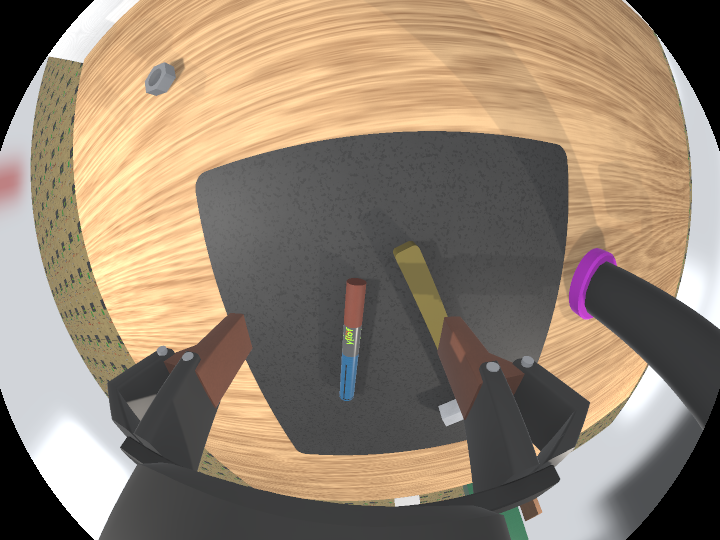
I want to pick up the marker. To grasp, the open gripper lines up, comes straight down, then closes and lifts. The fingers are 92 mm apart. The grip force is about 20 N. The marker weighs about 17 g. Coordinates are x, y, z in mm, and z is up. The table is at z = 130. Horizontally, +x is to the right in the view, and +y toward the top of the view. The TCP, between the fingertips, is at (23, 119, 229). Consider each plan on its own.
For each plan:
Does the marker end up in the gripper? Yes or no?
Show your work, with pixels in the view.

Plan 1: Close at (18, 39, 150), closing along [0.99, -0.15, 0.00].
Open fingertips: (296, 349) and (395, 362)
Their height above the table: 20 mm
Way in: clear.
Between the pads: nothing. They close 4 mm short of it.
Answer: No

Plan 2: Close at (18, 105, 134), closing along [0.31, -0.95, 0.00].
Open fingertips: (326, 232) and (362, 328)
Their height above the table: 4 mm
Way in: a finger hits the marker at (351, 340).
Answer: No
